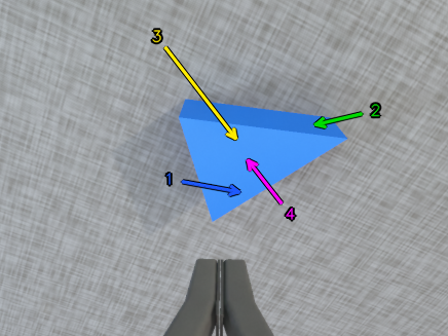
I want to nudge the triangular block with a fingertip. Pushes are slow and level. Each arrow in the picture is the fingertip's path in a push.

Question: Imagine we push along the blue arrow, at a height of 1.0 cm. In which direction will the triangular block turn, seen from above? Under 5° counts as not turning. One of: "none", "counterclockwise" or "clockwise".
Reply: counterclockwise
